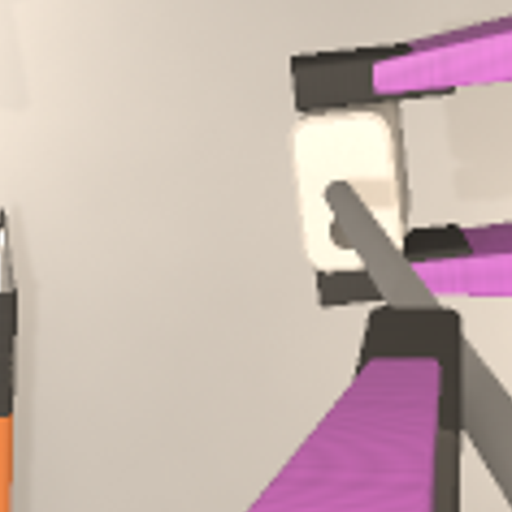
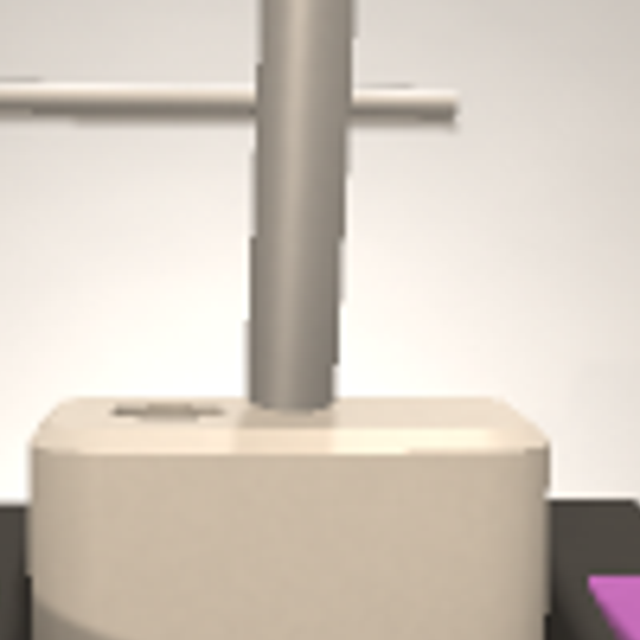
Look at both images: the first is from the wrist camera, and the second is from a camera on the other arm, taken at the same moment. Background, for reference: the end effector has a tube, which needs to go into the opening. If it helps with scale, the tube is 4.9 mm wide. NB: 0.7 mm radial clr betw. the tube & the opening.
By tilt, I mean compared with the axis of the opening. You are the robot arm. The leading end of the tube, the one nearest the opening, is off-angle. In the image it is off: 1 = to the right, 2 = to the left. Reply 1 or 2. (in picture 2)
2
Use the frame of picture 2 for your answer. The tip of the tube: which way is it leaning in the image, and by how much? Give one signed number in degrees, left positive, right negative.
1.9°
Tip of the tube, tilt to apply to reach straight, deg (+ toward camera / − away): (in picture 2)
12.1°
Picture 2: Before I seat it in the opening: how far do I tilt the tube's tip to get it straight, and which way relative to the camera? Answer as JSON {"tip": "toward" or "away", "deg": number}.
{"tip": "toward", "deg": 12.1}
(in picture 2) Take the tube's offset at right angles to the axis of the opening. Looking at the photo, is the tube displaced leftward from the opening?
No
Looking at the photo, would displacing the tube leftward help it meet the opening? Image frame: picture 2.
Yes
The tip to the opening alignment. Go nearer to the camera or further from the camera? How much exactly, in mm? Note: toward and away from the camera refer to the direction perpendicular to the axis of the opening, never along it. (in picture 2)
nearer, 1 mm
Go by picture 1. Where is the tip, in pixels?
[338, 194]
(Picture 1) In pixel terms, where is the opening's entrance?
[347, 231]
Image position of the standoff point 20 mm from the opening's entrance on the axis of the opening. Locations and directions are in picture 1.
[336, 264]
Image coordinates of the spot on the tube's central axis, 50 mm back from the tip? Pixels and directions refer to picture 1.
[383, 260]
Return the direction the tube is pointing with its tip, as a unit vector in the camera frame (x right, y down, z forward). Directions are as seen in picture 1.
[-0.19, -0.11, 0.98]
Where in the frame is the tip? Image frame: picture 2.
[290, 397]
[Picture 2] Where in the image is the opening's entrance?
[167, 411]
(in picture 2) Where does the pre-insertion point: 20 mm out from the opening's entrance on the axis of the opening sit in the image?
[167, 33]
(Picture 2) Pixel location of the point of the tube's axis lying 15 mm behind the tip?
[302, 120]
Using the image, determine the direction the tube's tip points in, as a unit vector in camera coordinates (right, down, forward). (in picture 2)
[-0.03, 0.97, 0.25]
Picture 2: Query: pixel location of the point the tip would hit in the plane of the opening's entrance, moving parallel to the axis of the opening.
[290, 409]
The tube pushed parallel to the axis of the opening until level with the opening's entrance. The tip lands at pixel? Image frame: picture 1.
[339, 193]
